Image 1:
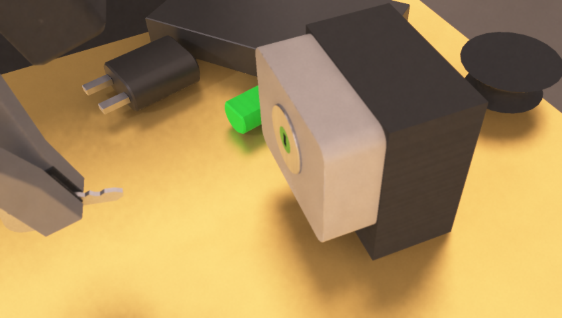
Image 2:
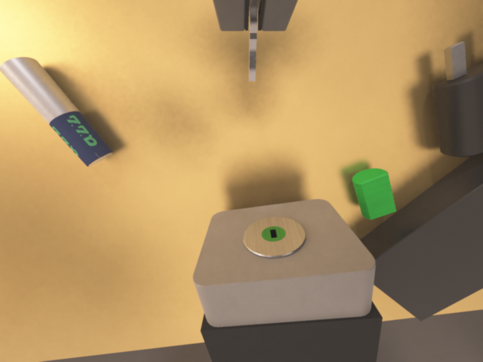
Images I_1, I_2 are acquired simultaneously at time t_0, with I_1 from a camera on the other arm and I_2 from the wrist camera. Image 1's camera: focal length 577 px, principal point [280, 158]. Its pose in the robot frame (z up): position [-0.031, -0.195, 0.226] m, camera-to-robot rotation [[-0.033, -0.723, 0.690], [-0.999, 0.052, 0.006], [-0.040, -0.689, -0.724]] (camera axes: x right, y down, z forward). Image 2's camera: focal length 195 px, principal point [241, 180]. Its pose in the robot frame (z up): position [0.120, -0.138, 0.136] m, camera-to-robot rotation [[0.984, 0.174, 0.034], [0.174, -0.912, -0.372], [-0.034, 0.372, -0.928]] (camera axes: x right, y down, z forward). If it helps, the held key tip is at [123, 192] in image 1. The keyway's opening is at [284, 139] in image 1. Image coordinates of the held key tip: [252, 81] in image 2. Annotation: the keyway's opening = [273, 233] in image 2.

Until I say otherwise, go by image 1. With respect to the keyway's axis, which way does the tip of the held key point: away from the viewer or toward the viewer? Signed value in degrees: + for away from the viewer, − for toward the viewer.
-5
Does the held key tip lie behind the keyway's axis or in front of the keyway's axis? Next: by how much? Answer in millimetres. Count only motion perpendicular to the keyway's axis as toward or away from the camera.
0 mm
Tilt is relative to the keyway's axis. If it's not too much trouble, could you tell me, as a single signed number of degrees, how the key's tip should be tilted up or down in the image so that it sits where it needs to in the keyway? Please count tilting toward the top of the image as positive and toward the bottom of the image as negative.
+9°
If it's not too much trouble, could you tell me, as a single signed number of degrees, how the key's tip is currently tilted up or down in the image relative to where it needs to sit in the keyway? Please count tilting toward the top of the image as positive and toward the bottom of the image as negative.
-9°
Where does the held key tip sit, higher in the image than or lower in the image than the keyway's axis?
Lower
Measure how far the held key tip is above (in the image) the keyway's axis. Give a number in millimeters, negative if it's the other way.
-1
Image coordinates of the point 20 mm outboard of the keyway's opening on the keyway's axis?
[240, 153]
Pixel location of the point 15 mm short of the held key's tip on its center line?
[84, 197]
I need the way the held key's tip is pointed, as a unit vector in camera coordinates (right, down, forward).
[0.98, -0.14, 0.15]
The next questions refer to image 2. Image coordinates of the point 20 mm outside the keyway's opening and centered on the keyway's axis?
[268, 198]
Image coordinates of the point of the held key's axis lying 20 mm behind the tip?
[253, 14]
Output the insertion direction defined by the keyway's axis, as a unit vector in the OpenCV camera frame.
[0.17, 0.92, 0.36]
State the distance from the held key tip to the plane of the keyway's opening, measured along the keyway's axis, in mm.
70 mm
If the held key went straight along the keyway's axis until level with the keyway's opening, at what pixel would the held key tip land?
[272, 232]
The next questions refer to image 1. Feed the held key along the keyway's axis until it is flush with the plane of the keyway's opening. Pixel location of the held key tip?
[285, 142]
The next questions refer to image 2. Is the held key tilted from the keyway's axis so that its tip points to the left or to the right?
Left
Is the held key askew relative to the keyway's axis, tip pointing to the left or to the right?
Left
